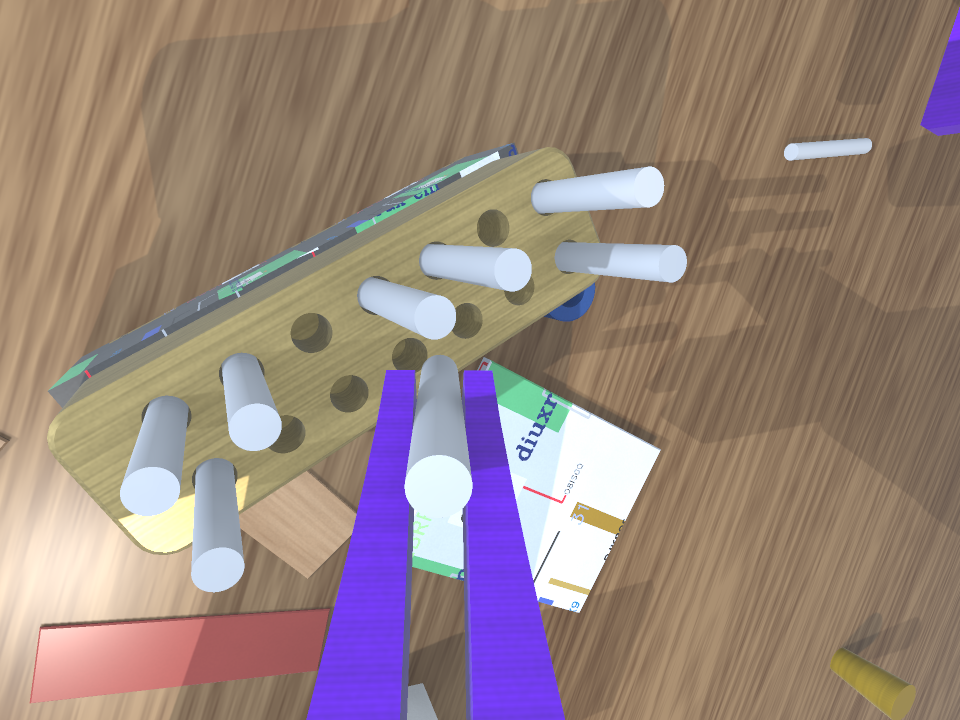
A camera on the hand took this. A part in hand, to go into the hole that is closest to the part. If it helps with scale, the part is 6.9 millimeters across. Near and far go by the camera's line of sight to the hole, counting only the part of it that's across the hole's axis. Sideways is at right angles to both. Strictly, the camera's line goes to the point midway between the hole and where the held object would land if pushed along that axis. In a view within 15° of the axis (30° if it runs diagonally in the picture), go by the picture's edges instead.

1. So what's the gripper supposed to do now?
Tilt the part's rear end 12° up in the image and 18° away from the camera, pivoting on its leading end. Move the part 0.001 m away from the camera. Then guide it straight in.
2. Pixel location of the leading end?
[439, 372]
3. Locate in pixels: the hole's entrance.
[410, 356]
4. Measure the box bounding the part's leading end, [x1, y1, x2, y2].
[421, 354, 457, 390]
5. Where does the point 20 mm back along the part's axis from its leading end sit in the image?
[439, 402]
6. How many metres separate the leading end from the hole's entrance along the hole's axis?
0.019 m
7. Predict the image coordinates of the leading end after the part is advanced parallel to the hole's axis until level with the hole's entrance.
[408, 353]
